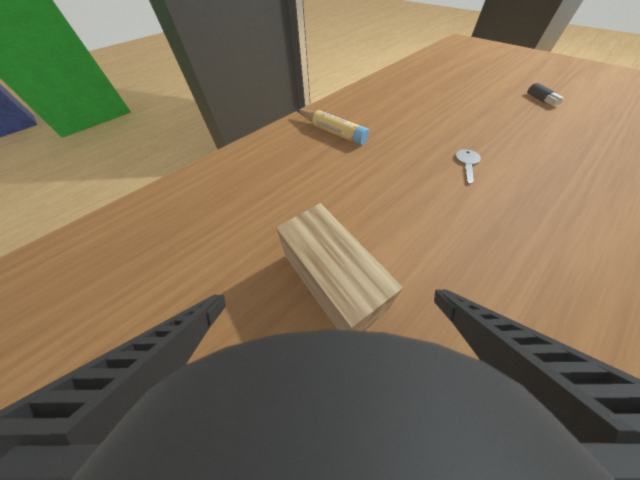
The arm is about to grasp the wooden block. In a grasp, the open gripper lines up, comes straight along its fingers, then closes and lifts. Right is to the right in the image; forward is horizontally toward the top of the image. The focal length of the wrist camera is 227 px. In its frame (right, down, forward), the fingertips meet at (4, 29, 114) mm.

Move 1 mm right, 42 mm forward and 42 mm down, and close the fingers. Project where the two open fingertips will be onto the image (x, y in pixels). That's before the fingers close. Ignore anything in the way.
(260, 267) and (398, 263)

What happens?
It's held firmly, and lifts cleanly.
